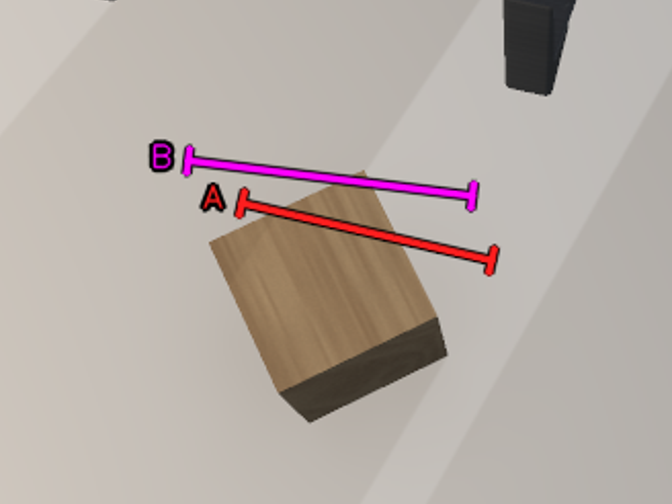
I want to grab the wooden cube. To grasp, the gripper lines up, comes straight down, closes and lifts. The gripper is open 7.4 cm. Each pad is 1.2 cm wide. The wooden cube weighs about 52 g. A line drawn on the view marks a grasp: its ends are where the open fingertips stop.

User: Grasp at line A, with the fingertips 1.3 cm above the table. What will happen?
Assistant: It slips out as the fingers close.
